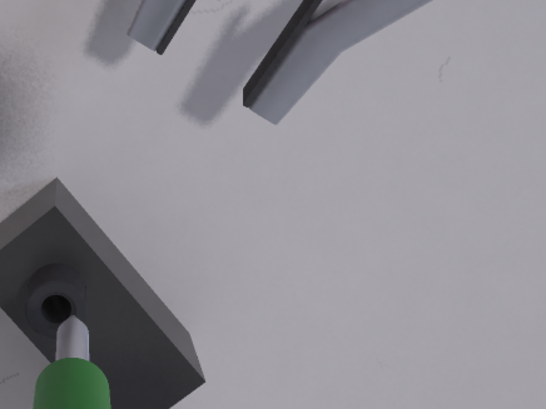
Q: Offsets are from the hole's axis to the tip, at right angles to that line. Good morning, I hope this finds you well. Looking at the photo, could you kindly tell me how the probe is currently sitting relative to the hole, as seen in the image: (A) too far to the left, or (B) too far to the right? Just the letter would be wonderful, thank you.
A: B
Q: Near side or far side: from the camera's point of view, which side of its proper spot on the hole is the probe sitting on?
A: Near side
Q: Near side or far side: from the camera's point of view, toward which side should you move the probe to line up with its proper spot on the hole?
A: Far side
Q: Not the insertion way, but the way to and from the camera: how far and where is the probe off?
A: 3 mm too close to the camera
